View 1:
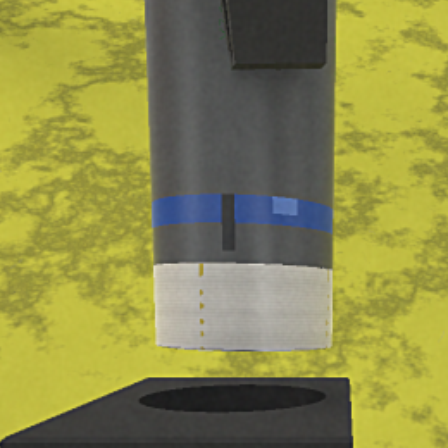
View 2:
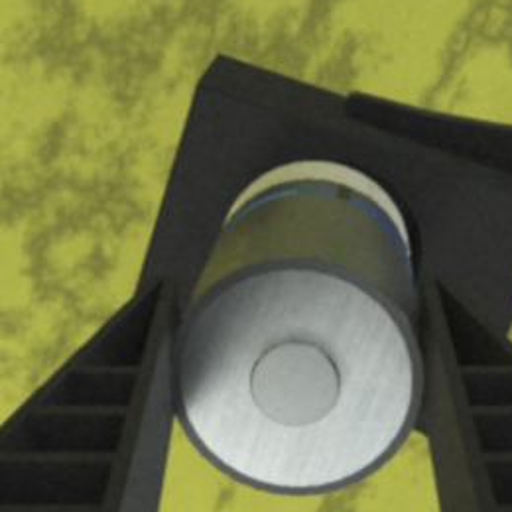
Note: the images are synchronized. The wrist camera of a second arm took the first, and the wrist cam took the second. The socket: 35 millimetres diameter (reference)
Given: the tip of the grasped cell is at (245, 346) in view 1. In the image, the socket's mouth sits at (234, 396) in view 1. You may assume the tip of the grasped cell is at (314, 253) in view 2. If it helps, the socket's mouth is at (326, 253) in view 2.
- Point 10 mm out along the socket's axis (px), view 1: (232, 343)
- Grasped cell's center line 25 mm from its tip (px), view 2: (307, 296)
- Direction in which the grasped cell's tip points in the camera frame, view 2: [0.05, -0.33, 0.94]
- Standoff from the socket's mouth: 9 mm
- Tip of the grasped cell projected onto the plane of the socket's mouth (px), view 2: (315, 238)
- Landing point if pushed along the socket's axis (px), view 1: (247, 394)
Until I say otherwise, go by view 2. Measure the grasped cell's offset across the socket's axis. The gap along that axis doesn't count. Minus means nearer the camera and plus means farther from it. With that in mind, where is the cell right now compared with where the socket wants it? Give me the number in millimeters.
-3 mm
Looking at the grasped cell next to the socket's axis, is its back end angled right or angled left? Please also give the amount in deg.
0.9° left
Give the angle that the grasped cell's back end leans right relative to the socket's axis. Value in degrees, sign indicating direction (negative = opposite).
-0.9
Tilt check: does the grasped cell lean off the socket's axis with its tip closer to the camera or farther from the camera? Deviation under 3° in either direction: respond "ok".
ok
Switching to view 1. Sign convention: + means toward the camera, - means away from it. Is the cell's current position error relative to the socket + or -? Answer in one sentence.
The error is -.
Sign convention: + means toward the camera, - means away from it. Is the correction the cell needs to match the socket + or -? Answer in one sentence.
The correction is +.
